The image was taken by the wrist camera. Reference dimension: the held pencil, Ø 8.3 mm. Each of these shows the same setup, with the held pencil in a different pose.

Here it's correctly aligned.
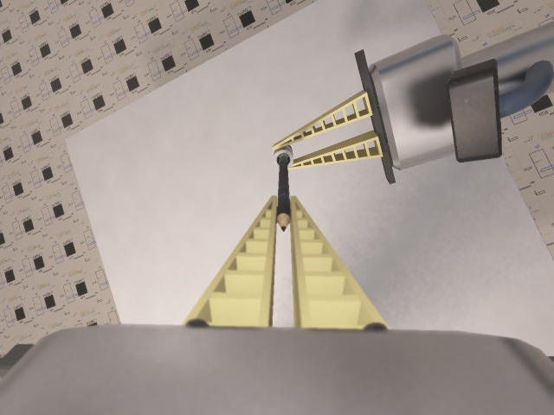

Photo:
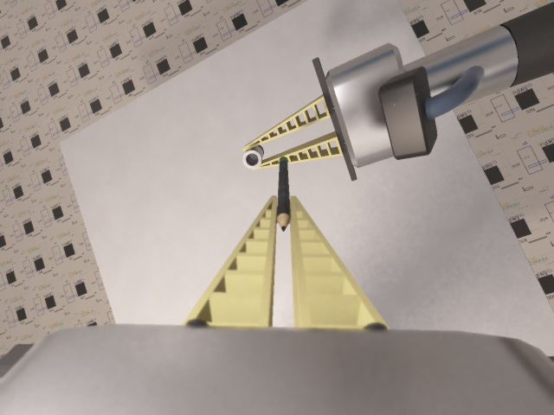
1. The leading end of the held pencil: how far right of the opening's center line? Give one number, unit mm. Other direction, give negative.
32.8
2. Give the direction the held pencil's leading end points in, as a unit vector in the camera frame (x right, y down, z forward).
[0.02, -0.41, 0.91]
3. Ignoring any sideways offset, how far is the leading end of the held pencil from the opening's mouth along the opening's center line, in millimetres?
Can't tell exactly from this far: roughly 8 to 37 mm. A closer look would settle it.
